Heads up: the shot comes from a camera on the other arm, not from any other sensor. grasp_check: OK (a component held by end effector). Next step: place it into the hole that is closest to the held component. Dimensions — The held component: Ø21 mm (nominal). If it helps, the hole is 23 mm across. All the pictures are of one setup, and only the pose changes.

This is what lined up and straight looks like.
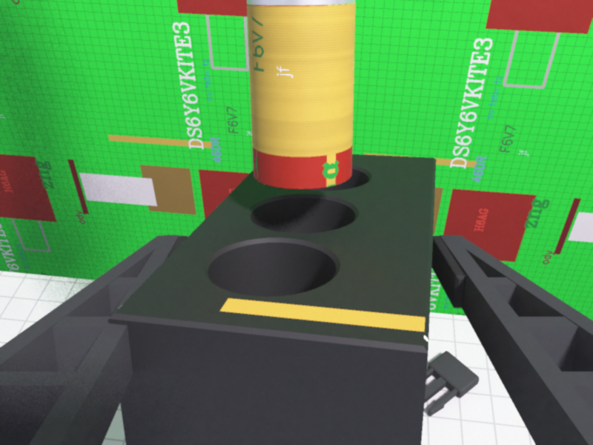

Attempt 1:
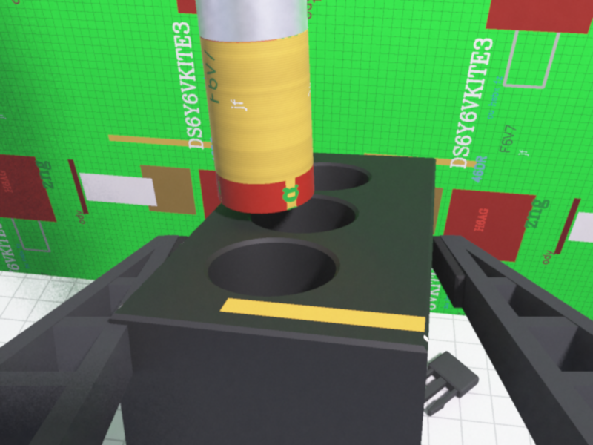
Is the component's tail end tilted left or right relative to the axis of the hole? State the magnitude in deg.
Left, 2°
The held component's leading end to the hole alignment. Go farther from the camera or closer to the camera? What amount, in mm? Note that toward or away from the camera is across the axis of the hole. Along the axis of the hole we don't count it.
Closer, 2.1 mm
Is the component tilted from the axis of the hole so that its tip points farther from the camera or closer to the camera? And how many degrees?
Farther, 6°

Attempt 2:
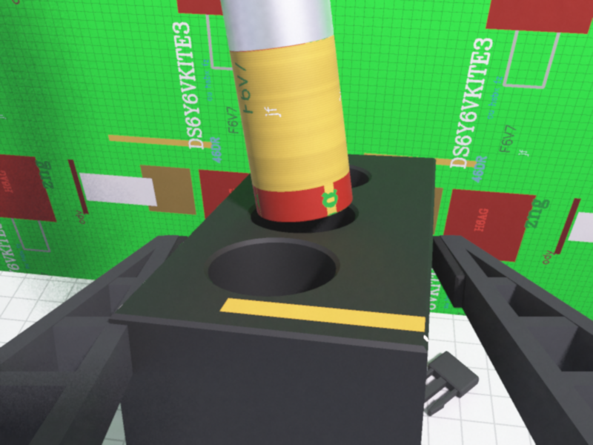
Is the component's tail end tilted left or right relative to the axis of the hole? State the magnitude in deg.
Left, 7°
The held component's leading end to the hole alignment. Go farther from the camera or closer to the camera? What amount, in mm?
Closer, 0.6 mm
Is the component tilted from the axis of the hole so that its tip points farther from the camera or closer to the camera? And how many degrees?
0°
